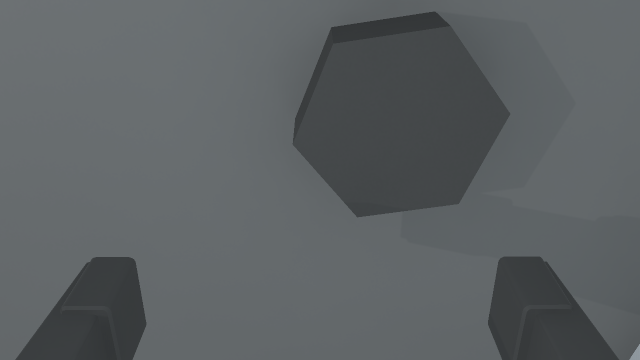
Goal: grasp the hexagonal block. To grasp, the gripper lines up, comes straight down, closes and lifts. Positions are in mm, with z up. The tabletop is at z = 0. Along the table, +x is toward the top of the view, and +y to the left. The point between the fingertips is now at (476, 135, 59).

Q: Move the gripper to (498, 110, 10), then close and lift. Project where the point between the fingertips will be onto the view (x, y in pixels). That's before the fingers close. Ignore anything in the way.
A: (411, 109)

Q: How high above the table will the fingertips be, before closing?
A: 10 mm

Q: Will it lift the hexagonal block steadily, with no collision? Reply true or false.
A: true

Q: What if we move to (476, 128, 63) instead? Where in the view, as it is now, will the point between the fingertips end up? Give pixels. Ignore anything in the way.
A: (350, 304)

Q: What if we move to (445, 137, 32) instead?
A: (307, 323)

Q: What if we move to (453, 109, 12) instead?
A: (402, 255)

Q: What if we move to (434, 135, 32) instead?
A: (317, 353)

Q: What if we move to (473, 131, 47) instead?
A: (331, 270)

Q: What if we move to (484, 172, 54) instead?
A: (136, 246)

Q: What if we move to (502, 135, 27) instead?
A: (317, 114)
